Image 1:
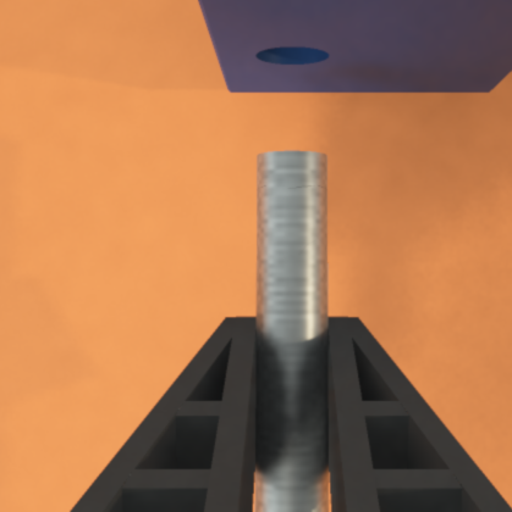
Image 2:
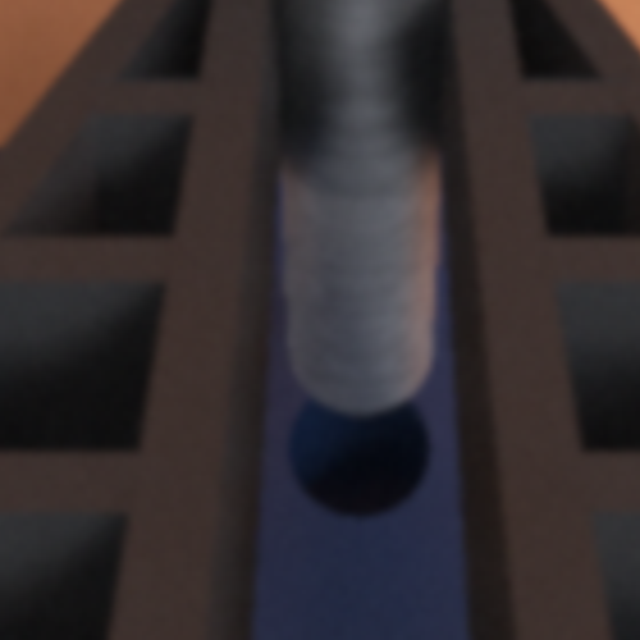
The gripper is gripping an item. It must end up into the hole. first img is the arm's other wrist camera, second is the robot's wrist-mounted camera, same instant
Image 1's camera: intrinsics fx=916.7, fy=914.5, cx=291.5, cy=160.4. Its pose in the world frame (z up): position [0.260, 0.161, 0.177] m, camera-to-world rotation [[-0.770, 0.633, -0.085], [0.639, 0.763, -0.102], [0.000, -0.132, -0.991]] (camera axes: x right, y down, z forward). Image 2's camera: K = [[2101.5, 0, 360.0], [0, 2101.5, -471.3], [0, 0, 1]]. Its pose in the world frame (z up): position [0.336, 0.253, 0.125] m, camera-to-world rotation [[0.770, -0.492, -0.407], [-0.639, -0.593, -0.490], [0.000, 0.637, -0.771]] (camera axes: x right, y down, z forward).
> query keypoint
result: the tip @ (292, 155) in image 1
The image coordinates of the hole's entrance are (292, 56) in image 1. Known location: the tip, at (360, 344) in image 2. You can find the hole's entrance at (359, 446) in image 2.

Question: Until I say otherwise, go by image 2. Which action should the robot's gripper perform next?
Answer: It's lined up and straight, so guide it straight in.
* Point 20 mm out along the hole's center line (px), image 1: (292, 193)
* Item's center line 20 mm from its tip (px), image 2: (360, 181)
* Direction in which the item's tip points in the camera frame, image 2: [0.00, 0.77, 0.64]
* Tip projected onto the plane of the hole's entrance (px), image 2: (360, 447)
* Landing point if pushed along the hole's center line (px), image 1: (292, 55)
